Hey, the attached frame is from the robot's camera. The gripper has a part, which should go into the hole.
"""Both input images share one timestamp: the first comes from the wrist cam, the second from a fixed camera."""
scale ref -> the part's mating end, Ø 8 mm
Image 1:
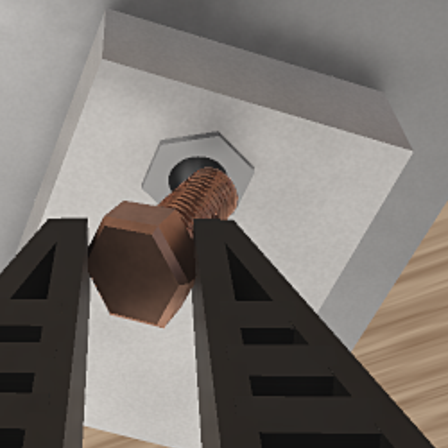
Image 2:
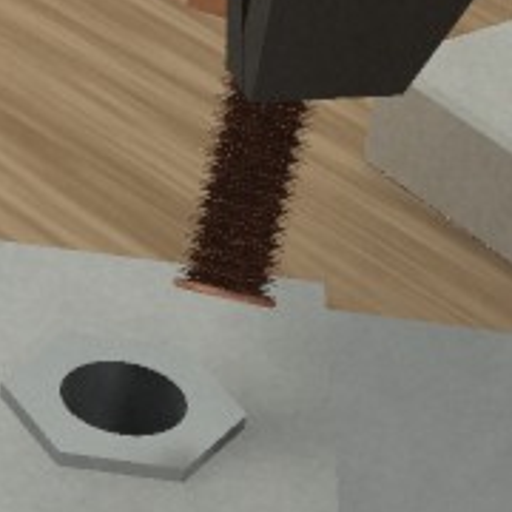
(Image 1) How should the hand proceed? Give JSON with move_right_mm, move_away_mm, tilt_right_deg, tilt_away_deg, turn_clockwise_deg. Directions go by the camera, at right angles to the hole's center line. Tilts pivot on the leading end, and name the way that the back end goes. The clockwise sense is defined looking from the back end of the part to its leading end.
{"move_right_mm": -2.1, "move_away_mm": 5.6, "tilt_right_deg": 25, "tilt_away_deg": 20, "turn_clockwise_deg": 0}
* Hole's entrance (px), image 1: (197, 180)
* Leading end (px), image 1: (213, 192)
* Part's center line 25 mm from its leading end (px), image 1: (134, 271)
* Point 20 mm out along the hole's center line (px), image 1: (208, 277)
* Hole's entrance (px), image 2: (123, 397)
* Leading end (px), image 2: (223, 297)
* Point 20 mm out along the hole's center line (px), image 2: (162, 171)
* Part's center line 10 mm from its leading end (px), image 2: (253, 163)
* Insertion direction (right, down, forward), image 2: [-0.05, 0.86, 0.51]
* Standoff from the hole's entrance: 9.7 mm
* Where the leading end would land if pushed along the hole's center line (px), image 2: (203, 404)
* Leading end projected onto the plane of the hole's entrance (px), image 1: (207, 151)
